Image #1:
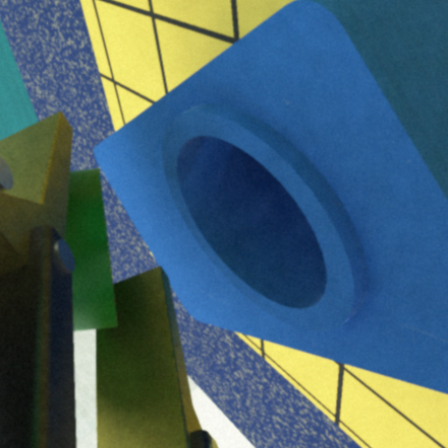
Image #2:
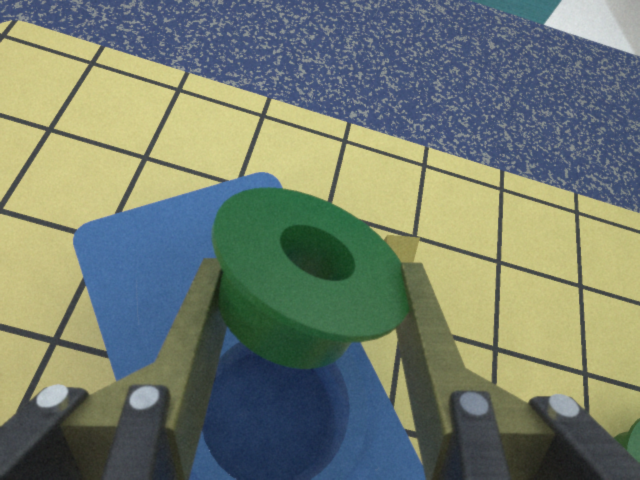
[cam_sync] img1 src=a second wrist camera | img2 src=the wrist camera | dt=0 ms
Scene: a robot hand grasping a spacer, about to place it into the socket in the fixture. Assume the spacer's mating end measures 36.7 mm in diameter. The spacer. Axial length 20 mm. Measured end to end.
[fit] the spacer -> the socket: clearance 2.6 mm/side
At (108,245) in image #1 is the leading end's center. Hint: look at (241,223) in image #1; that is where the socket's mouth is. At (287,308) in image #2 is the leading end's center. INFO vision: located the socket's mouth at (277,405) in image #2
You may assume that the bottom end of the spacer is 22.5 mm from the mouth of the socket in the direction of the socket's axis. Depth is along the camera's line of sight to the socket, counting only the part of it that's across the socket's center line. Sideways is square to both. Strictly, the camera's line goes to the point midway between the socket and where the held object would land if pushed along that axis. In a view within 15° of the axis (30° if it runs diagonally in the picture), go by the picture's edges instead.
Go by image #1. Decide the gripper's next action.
Swing the spacer's back end 27 degrees toward the bottom of the picture and 13 degrees nearer to the camera, pivoting on its leading end. Shift the spacer 0.0123 m toward the bottom of the picture and 0.0173 m nearer to the camera. Then guide it straight in.
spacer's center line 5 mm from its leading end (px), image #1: (87,247)
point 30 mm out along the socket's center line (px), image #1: (127,303)
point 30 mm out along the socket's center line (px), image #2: (292,390)
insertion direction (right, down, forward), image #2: [-0.20, 0.43, 0.88]
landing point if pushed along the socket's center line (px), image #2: (277,330)
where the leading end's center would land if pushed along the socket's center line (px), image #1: (182,197)

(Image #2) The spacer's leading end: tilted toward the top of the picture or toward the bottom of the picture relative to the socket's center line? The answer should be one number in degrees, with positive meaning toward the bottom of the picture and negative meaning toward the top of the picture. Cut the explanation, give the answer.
26
